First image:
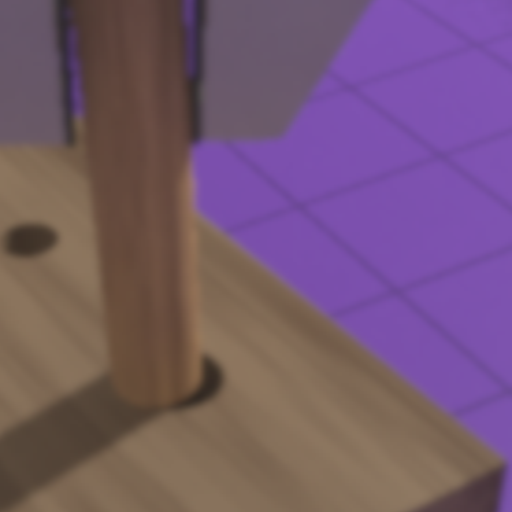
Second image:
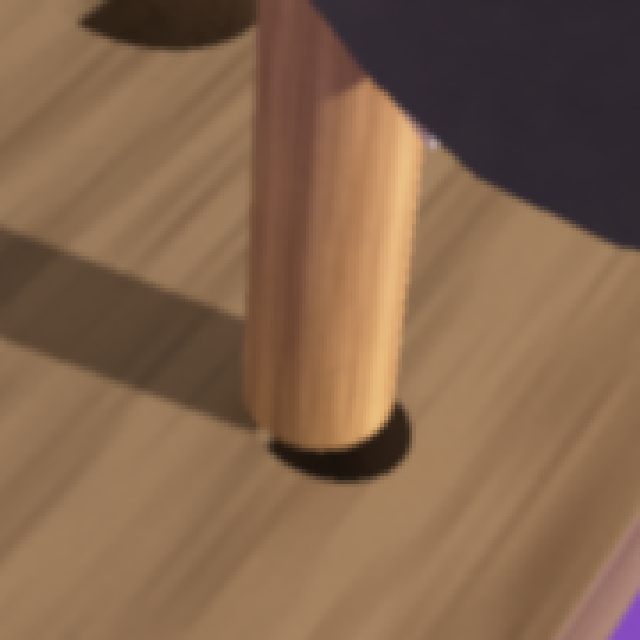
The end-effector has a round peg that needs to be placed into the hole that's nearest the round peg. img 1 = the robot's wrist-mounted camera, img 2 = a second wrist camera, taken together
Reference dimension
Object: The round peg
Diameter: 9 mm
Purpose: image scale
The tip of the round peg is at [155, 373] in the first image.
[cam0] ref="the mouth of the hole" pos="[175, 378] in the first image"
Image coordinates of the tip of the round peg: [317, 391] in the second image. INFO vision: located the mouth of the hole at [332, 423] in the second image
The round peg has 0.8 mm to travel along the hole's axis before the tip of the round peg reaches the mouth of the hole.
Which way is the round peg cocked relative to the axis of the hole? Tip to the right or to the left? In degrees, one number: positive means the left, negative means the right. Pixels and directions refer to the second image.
-6

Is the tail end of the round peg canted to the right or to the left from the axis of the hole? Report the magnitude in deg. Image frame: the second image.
6° left

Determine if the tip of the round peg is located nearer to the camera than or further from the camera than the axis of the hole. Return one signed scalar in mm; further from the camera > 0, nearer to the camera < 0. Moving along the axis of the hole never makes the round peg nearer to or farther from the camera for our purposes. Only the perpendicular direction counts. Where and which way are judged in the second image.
1.5

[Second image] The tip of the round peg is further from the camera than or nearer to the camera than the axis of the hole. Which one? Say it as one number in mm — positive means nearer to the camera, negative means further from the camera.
-1.5

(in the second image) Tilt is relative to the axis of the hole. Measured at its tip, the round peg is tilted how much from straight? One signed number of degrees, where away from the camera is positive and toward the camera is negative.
+6°
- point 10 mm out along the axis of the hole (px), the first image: [170, 295]
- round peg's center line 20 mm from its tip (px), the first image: [143, 216]
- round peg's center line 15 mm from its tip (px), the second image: [332, 202]
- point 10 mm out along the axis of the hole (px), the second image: [364, 295]
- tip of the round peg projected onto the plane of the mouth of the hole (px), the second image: [315, 401]
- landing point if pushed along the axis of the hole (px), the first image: [156, 380]
